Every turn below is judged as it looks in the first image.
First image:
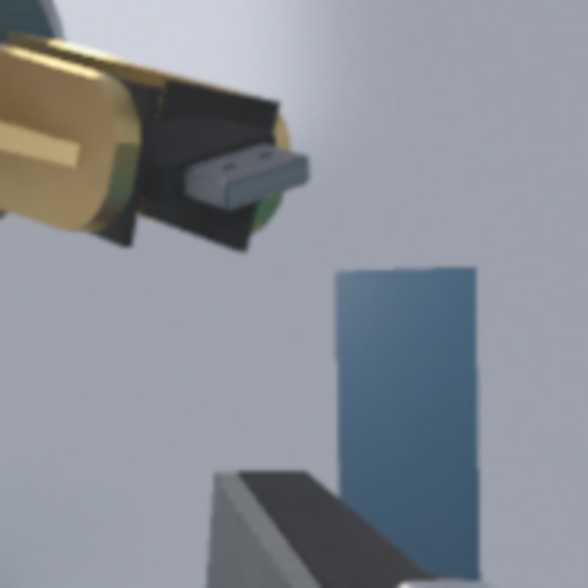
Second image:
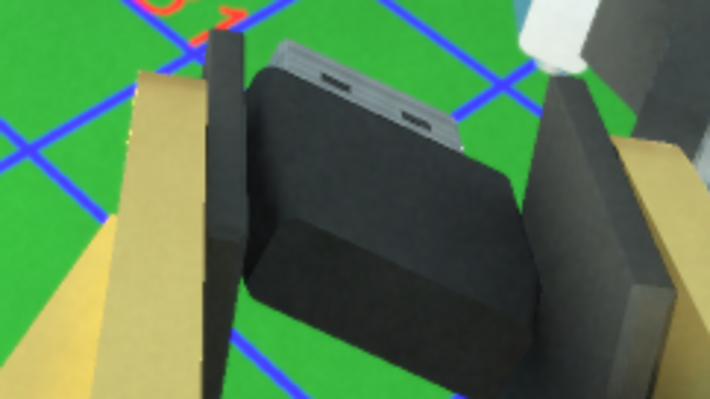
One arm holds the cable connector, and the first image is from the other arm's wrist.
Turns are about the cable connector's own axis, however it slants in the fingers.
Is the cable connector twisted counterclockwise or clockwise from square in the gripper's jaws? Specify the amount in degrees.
Counterclockwise, 19 degrees
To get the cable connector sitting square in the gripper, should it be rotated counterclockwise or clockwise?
Clockwise
